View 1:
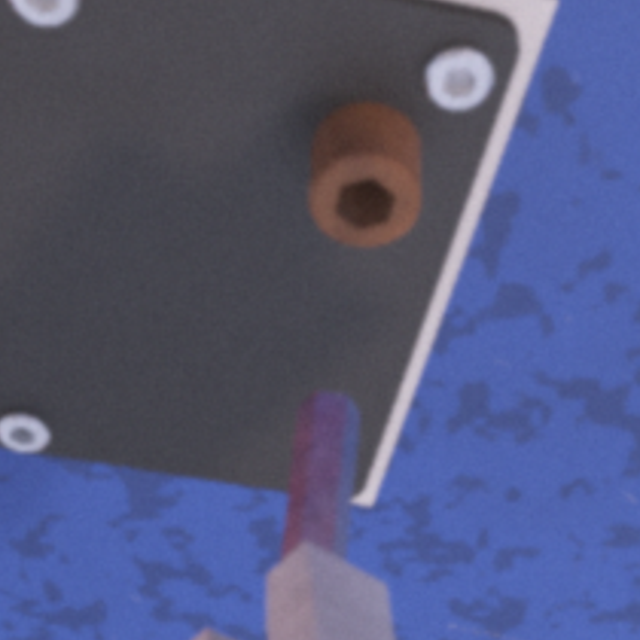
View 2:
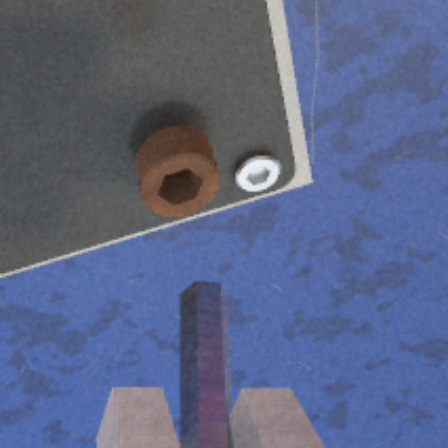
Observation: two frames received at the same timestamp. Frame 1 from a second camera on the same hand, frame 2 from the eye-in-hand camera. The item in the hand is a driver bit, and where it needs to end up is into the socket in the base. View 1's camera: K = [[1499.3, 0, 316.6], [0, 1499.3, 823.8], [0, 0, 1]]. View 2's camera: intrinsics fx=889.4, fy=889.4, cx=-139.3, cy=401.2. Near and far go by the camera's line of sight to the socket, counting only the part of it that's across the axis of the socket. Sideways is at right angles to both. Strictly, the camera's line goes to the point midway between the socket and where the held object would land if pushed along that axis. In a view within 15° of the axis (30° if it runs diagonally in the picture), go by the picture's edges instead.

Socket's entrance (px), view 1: [365, 204]
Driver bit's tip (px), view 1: [329, 406]
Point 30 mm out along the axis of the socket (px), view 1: [360, 430]
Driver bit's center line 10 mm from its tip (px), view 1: [320, 498]
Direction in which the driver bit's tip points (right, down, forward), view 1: [0.09, -0.93, 0.36]
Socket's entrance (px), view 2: [180, 187]
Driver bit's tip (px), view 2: [203, 294]
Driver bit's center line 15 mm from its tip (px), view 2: [205, 379]
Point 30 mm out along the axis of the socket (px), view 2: [211, 322]
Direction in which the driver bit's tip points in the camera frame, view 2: [0.23, -0.74, 0.64]
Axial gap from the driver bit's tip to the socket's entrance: 28 mm
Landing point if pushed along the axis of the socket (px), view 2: [175, 171]
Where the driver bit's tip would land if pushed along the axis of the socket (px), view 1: [336, 199]

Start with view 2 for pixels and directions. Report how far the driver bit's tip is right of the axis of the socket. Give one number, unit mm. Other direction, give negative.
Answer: 0

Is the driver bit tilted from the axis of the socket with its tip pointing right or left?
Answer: Right

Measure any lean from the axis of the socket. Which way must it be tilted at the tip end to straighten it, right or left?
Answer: left

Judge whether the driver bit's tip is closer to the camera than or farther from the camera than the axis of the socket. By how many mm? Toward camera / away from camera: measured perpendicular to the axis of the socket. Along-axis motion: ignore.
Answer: 3 mm closer

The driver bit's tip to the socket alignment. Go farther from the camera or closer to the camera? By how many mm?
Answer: 3 mm farther

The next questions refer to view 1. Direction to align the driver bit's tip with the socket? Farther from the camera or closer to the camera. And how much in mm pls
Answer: 1 mm farther

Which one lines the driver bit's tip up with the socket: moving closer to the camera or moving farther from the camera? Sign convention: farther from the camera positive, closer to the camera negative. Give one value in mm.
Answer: 1

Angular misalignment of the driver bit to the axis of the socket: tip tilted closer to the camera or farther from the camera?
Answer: Closer
